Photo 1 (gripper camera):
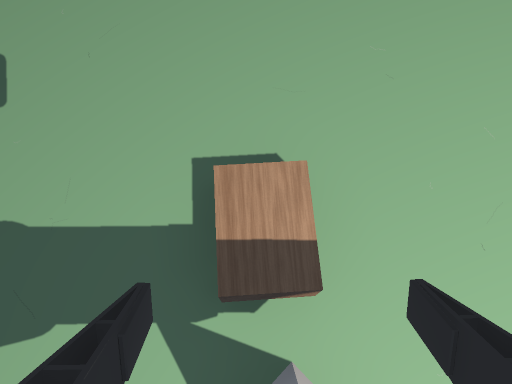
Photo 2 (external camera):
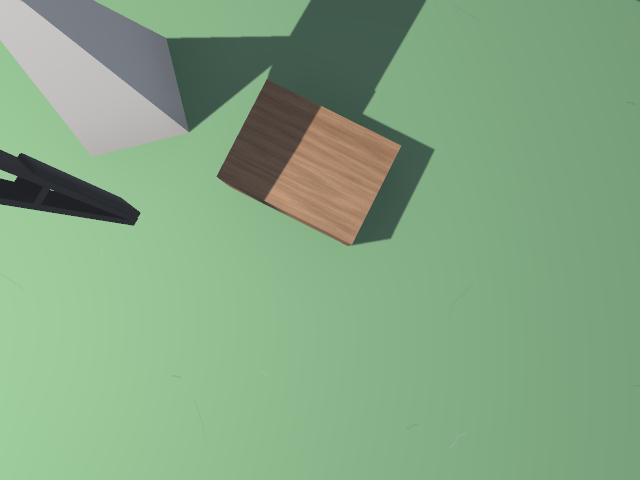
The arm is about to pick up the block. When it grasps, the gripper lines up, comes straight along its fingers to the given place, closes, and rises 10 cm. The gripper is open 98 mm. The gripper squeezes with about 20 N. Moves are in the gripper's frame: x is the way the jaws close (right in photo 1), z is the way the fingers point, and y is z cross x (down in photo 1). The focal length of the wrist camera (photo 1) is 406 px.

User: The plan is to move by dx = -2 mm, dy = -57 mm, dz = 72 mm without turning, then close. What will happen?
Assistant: The fingers miss it, and close on air.

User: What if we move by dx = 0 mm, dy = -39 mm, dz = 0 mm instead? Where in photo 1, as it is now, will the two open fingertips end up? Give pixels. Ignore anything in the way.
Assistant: (144, 203) and (417, 200)

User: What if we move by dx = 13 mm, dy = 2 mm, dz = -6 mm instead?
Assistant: (183, 315) and (447, 311)

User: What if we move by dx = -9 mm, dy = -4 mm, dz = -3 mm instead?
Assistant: (124, 296) and (387, 292)

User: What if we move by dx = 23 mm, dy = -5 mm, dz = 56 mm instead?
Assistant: (220, 236) and (410, 234)

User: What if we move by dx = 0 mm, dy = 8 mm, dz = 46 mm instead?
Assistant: (174, 270) and (371, 267)

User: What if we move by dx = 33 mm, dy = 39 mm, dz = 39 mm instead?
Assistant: (242, 332) and (437, 329)

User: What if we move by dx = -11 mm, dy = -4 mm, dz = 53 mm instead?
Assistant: (154, 241) and (347, 239)

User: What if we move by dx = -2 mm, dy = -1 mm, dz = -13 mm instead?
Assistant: (137, 317) and (416, 313)
